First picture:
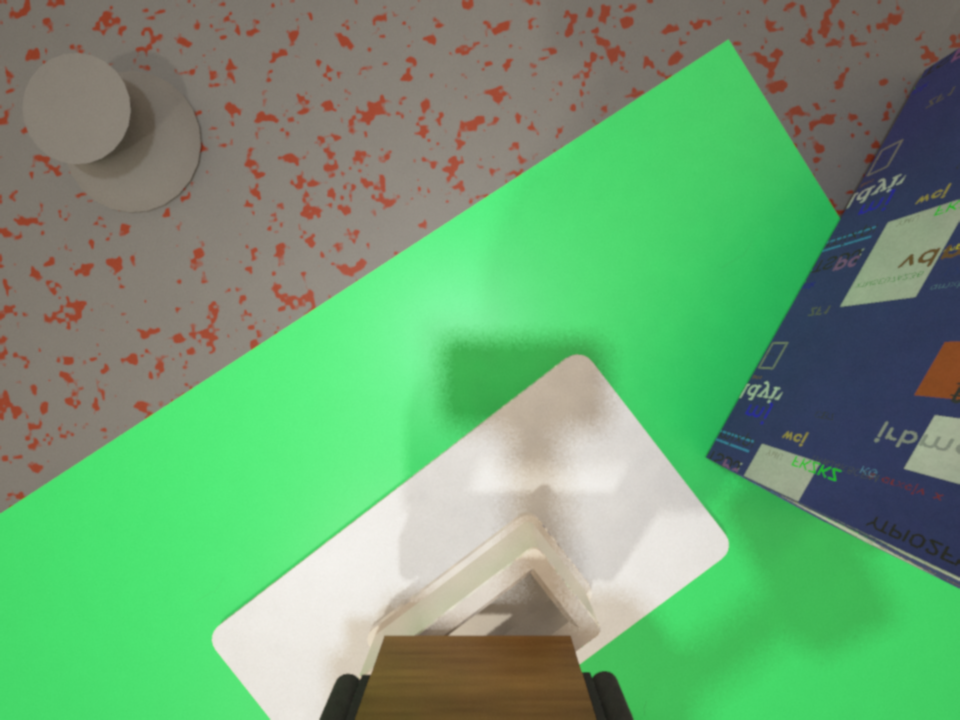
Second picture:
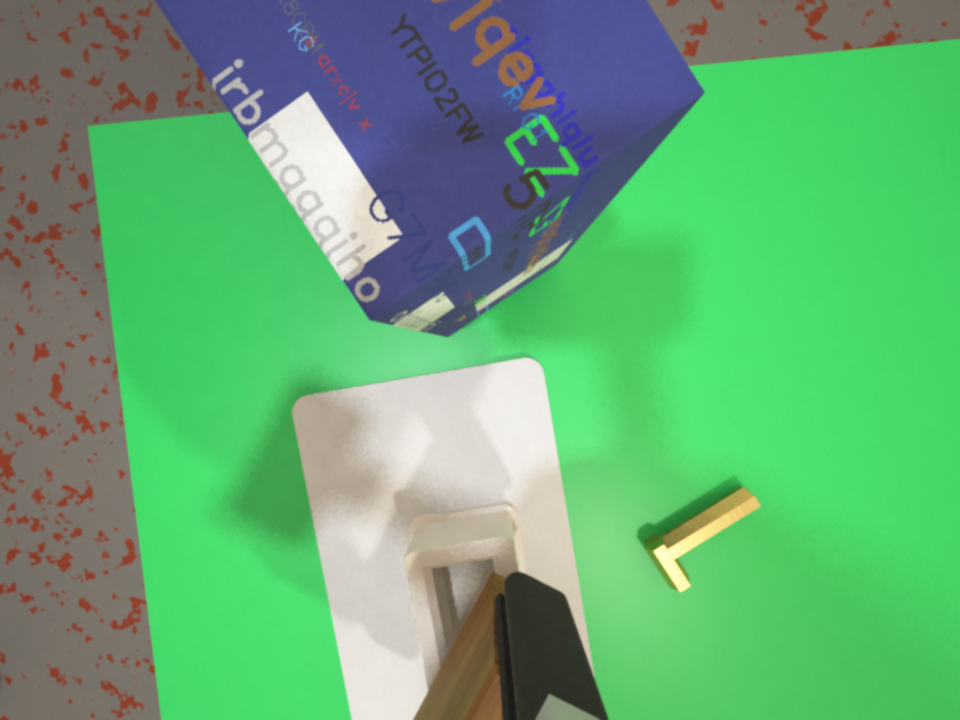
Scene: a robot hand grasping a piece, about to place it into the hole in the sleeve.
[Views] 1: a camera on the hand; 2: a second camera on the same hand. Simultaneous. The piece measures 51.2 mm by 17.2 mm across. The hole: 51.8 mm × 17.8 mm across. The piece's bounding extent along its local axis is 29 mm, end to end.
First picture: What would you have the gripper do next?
Turn the piece 37° counterclockwise, as seen from its back end. Then push it straight in.

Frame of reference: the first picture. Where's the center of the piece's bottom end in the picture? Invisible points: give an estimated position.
[477, 663]

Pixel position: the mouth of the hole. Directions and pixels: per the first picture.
[478, 657]

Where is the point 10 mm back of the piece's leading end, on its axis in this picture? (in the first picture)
[476, 699]

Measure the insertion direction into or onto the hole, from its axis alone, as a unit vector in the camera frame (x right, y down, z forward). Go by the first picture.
[0.01, -0.02, 1.00]

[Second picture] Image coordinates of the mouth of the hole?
[477, 656]

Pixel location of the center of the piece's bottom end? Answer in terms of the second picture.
[477, 662]

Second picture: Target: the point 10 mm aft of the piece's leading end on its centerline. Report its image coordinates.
[476, 699]

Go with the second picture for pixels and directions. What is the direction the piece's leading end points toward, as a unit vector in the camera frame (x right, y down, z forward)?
[0.02, -0.04, 1.00]

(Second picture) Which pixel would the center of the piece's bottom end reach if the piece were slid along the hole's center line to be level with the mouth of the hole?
[477, 656]

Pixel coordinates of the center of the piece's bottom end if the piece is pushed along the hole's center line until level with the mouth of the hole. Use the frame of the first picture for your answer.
[477, 657]
